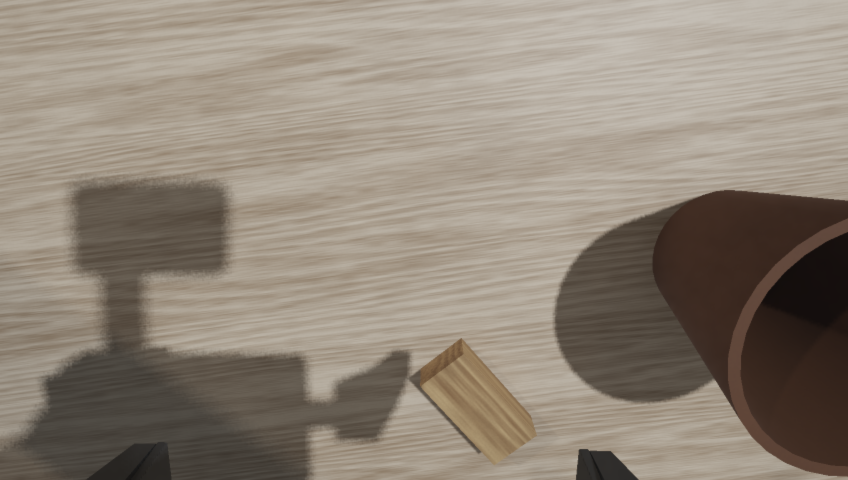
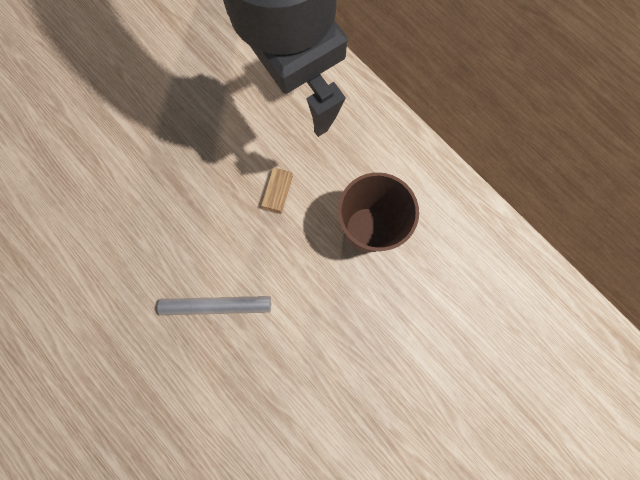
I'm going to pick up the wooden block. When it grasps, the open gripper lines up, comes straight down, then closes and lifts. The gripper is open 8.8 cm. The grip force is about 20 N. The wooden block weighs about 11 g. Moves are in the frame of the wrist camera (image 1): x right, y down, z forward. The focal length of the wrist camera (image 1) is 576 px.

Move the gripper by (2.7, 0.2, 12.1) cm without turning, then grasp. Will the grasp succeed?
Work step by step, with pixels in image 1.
Open fingertips: (357, 357) and (563, 360)
Their height above the table: 0.7 cm
Way in: clear.
The fingers overlap it by 0.9 cm from their tips.
They meet a corner or a slope.
That's too steep for friction to hold.
Answer: No

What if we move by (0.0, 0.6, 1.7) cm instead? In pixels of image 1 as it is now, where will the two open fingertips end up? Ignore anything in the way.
(203, 460) and (559, 466)

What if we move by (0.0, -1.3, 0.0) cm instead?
(170, 401) and (576, 407)

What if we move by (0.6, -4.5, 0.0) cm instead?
(199, 255) and (604, 262)

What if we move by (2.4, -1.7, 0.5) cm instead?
(285, 377) and (675, 384)

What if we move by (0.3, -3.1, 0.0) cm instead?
(182, 318) and (588, 324)

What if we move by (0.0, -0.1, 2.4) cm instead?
(212, 421) and (551, 427)
